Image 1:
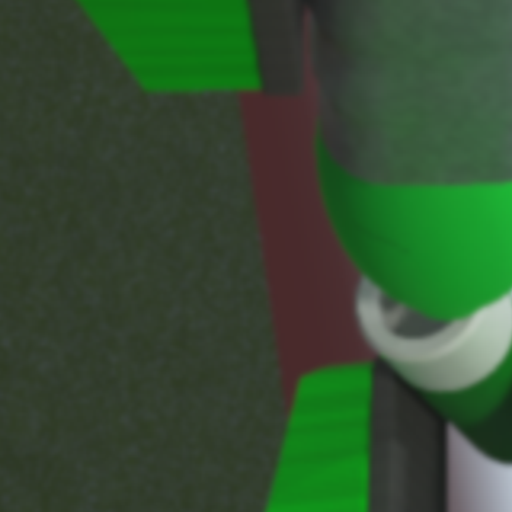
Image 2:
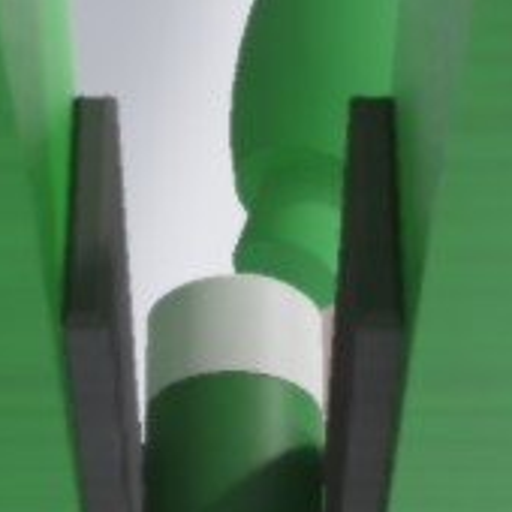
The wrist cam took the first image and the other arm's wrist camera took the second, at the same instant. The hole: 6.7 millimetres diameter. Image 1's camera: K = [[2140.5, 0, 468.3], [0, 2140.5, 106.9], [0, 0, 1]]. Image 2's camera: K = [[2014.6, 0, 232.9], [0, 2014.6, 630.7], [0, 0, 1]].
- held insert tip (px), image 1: (448, 276)
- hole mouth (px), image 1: (419, 292)
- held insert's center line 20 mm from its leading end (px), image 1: (445, 140)
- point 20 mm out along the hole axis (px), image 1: (309, 170)
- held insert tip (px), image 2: (285, 277)
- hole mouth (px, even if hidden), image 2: (233, 319)
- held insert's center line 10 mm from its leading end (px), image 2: (337, 140)
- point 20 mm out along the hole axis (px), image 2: (233, 36)
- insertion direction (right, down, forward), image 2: [0.00, 0.91, -0.42]
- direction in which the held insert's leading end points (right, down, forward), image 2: [-0.31, 0.86, -0.40]
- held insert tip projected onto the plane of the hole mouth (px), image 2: (286, 316)
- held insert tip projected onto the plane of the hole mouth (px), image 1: (460, 291)
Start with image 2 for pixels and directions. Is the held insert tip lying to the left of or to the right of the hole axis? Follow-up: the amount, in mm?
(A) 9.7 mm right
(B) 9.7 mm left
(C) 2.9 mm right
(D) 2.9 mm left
C
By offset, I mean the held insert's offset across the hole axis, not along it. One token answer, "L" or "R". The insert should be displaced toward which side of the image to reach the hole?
L
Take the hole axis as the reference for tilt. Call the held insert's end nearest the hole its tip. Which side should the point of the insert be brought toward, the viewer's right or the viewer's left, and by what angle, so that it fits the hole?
The viewer's right, 18°
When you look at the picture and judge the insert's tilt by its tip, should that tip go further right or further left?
The tip should go further right.
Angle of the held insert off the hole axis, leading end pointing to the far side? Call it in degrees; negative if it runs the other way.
0
